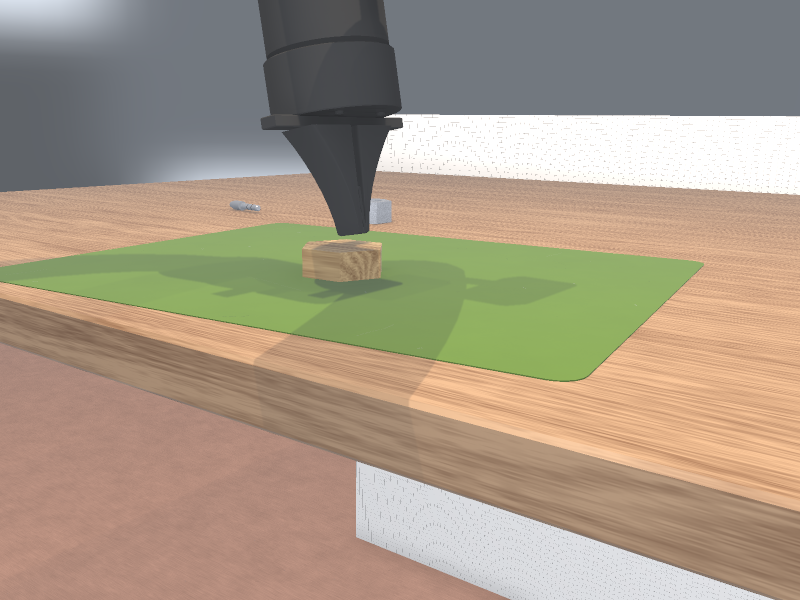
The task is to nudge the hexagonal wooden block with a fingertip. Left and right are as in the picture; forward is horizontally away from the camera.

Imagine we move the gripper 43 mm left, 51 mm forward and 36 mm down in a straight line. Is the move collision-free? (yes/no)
no
